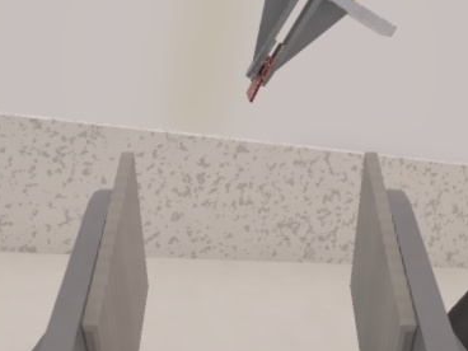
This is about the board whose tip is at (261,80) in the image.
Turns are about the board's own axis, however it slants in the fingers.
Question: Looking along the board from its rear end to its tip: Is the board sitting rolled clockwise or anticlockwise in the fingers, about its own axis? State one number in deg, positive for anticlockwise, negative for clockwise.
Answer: -5

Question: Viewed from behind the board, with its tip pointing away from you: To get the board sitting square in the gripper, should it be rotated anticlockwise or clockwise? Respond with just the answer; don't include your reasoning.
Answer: Anticlockwise

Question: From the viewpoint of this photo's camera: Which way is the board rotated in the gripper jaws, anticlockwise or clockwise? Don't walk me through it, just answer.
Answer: Anticlockwise

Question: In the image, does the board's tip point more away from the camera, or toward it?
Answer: Toward
